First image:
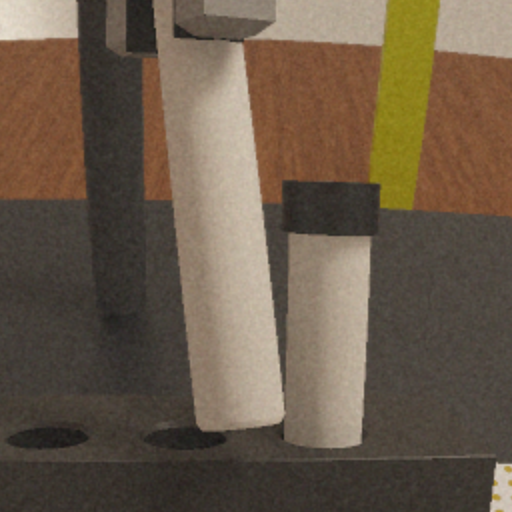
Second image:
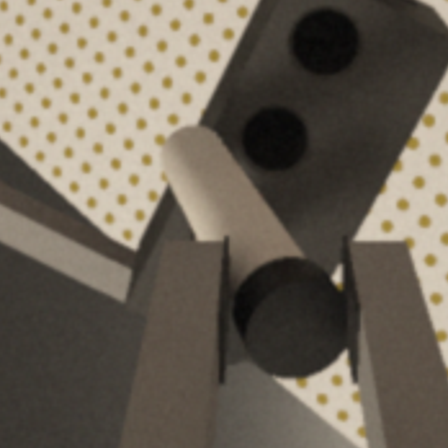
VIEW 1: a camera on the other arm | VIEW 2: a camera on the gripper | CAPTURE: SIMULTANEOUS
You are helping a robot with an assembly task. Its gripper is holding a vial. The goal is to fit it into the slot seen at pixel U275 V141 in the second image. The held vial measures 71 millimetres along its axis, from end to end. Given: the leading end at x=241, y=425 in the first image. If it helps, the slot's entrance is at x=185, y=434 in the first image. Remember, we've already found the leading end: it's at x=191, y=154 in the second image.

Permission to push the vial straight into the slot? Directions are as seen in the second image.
Not yet. Swing the vial's back end 15 degrees left, pivoting on its leading end. Move the vial 16.1 mm right and 1.5 mm to the near side. Then push it straight in.
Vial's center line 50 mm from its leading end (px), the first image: x=203, y=80
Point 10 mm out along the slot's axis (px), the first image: x=185, y=372
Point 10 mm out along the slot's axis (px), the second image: x=276, y=158
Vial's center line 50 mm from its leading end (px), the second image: x=259, y=264
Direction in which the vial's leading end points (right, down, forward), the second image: [-0.29, -0.24, 0.92]
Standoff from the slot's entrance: 5.8 mm
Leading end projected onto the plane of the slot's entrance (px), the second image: x=192, y=144
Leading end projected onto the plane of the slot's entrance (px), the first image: x=240, y=465
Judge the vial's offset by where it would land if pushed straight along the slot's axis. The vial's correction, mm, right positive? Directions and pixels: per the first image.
-8.3 mm
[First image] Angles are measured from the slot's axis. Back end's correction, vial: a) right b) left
a
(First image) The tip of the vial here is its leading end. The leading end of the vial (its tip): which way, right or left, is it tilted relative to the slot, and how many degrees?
Right, 7°
